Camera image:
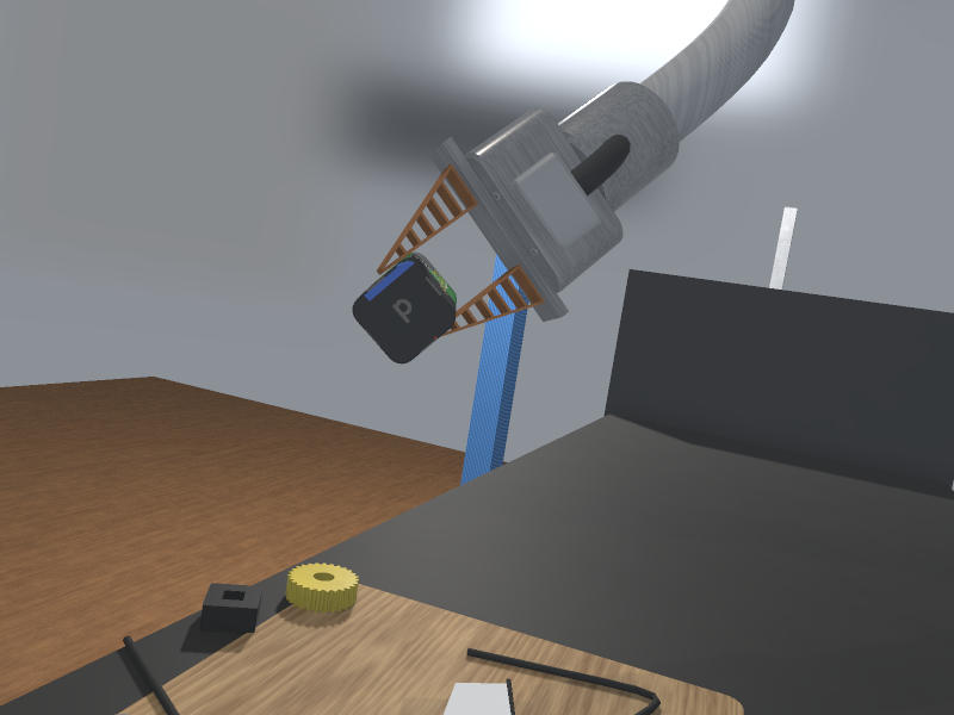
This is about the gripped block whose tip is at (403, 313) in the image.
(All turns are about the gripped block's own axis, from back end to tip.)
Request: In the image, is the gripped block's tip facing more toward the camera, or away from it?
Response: toward

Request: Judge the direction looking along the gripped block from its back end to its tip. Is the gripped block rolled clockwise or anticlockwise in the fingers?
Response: clockwise

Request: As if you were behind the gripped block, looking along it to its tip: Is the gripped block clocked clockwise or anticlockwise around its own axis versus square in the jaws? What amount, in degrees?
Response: clockwise, 5 degrees

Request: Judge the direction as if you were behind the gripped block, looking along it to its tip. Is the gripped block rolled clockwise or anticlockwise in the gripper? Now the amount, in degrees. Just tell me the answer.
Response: clockwise, 5 degrees
